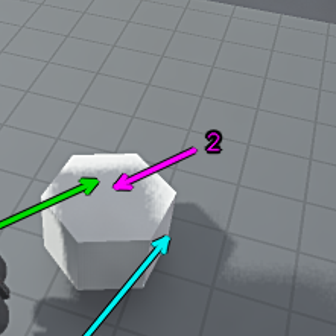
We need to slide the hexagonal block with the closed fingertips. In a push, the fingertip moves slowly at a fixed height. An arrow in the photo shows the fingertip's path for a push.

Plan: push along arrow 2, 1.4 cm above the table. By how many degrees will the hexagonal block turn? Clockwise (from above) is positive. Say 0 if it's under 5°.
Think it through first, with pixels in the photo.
The push goes from [193, 150] to [116, 186].
In the photo, it goes mostly left.
The center of mass is at [107, 220].
The push's line passes above the center of mass.
Pushing left, above the center of mass, turns it counterclockwise.
Answer: -12
